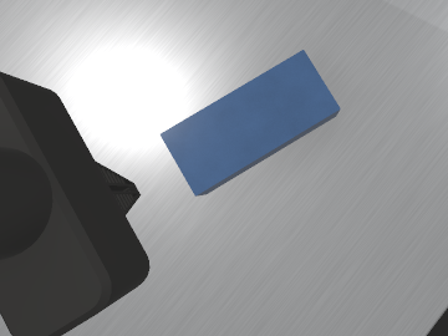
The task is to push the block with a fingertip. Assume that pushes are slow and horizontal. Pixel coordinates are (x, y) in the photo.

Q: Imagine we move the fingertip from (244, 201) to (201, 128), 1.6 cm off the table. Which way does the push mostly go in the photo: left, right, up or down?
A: up

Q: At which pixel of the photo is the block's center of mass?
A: (253, 124)

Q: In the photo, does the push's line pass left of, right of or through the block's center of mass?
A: Left of it

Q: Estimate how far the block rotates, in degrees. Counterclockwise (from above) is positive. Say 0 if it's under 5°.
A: -42
